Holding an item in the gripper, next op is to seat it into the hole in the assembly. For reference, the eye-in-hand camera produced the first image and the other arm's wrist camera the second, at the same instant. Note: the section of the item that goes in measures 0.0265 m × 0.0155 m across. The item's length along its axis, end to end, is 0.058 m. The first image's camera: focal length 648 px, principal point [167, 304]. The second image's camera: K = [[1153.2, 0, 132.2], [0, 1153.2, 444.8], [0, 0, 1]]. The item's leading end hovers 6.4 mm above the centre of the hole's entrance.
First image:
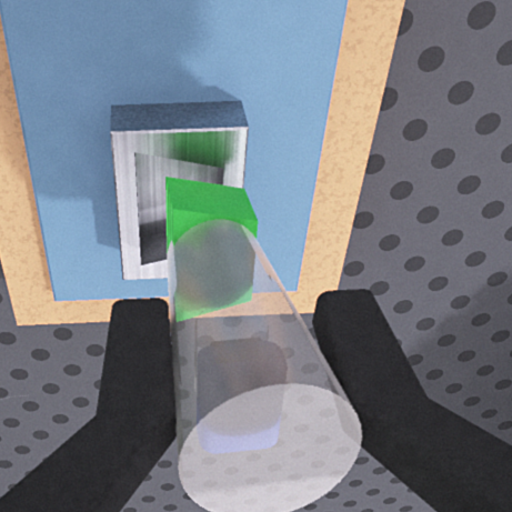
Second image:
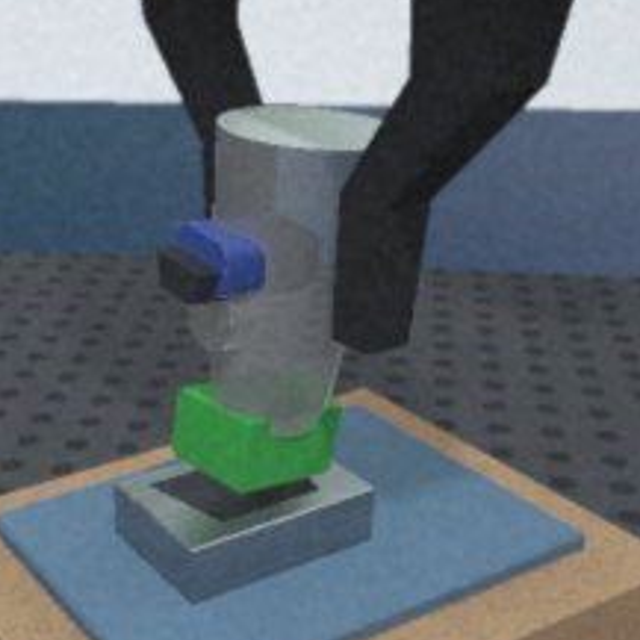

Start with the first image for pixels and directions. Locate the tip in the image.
[203, 229]
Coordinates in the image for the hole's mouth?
[179, 211]
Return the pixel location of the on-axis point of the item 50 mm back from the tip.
[257, 414]
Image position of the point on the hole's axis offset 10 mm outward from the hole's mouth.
[182, 241]
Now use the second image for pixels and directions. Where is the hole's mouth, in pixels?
[243, 484]
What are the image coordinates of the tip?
[259, 462]
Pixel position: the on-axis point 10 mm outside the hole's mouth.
[244, 434]
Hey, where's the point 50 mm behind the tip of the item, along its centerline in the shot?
[302, 178]
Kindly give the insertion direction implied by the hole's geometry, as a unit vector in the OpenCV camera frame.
[0.03, 0.88, 0.47]
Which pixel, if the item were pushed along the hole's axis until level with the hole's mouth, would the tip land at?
[258, 494]
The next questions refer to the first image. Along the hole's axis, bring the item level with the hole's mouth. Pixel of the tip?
[201, 210]
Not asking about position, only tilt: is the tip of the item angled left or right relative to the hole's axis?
Left
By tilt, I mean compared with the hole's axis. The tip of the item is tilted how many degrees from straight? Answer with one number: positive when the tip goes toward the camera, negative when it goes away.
-4°
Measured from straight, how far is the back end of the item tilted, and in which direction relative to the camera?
4°, toward the camera
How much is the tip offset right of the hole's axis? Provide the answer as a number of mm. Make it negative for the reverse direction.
4.5
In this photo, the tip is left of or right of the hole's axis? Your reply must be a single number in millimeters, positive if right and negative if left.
4.5
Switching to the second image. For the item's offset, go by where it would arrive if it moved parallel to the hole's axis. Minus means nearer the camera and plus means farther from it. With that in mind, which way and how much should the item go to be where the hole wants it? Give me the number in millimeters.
+3.6 mm
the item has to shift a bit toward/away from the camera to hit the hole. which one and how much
away, 3.6 mm
